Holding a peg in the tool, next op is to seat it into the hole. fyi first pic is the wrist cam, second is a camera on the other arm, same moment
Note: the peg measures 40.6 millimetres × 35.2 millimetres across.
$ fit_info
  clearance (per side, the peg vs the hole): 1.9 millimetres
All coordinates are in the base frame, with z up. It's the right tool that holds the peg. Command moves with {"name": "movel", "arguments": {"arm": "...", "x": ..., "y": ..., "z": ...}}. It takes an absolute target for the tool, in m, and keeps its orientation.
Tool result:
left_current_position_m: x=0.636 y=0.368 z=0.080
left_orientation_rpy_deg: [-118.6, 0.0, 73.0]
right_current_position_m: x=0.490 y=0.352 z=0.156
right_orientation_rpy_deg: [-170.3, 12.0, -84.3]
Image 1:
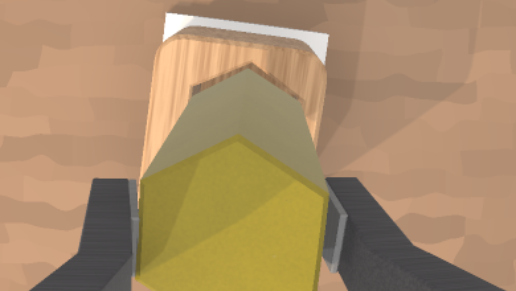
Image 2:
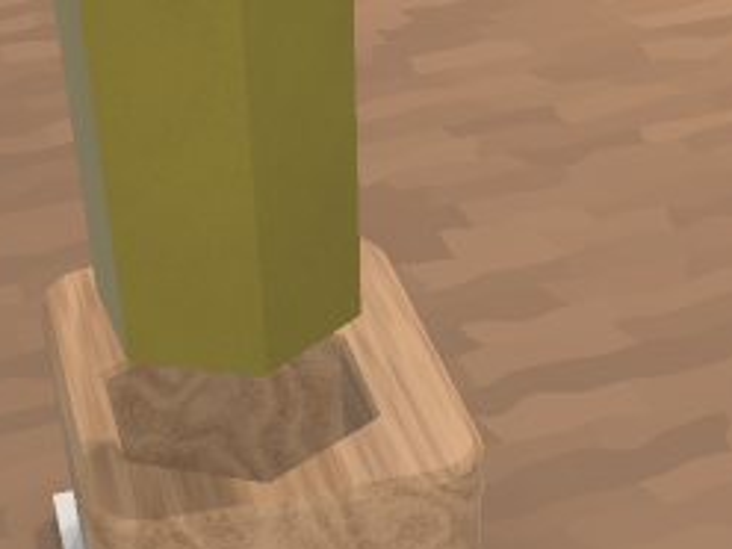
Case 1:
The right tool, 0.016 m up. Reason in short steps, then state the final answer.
Now at x=0.490 y=0.352 z=0.156
Move by x=0.000 y=0.000 z=0.016
x: 0.490 + 0.000 = 0.490
y: 0.352 + 0.000 = 0.352
z: 0.156 + 0.016 = 0.172
Answer: {"name": "movel", "arguments": {"arm": "right", "x": 0.490, "y": 0.352, "z": 0.172}}
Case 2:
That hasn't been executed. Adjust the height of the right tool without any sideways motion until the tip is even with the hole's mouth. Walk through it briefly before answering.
Now at x=0.490 y=0.352 z=0.156
Move by x=0.000 y=0.000 z=-0.017
x: 0.490 + 0.000 = 0.490
y: 0.352 + 0.000 = 0.352
z: 0.156 - 0.017 = 0.139
Answer: {"name": "movel", "arguments": {"arm": "right", "x": 0.490, "y": 0.352, "z": 0.139}}
